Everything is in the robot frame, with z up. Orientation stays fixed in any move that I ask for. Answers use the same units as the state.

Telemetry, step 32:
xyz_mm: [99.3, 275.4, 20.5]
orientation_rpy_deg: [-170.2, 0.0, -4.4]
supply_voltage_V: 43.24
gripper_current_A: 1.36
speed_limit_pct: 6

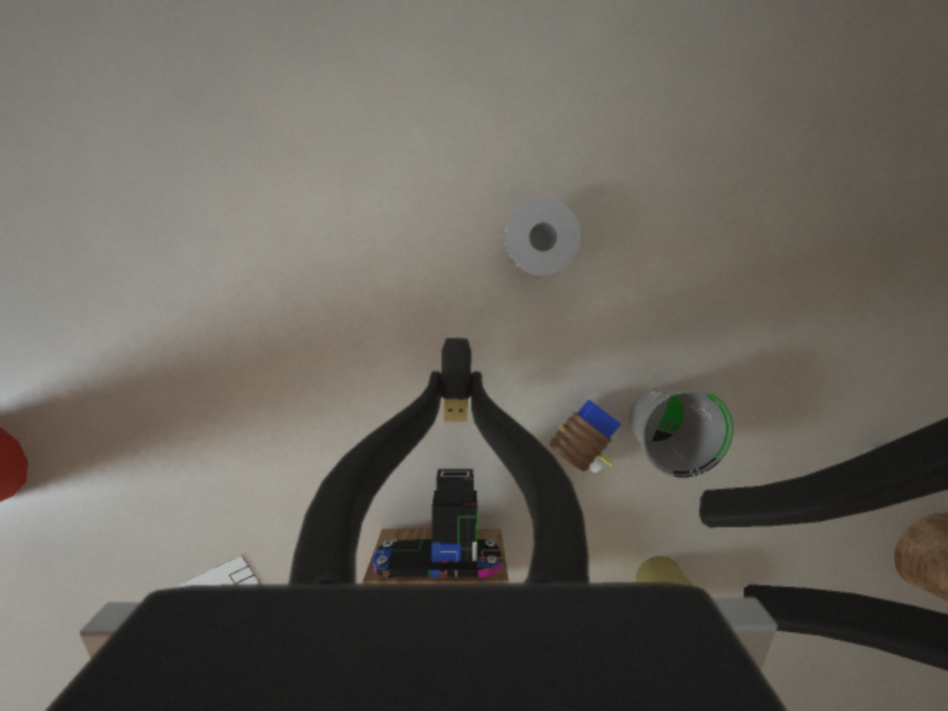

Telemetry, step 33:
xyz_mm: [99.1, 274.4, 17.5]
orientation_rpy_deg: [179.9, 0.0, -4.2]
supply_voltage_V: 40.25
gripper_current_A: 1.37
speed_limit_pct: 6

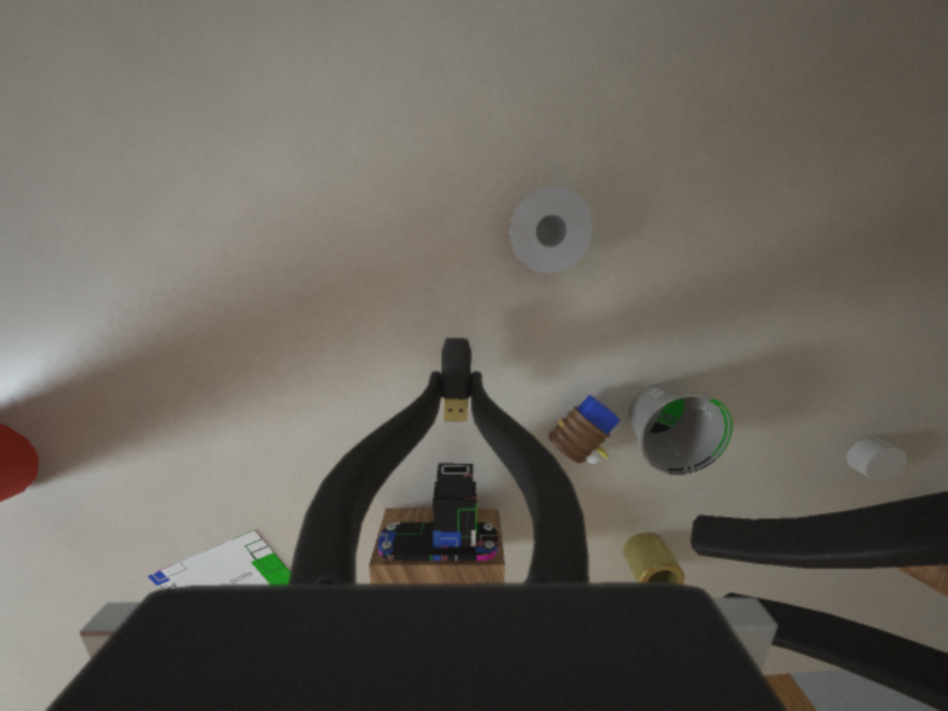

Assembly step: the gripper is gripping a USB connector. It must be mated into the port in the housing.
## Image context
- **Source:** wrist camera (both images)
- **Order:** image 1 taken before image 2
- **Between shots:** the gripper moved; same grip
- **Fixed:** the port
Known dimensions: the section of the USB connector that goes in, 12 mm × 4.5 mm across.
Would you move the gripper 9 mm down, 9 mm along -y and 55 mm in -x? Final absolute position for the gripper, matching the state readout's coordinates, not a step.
[44.1, 265.4, 8.5]
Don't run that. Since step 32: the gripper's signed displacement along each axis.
[-0.2, -1.0, -3.0]
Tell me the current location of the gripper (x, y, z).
[99.1, 274.4, 17.5]
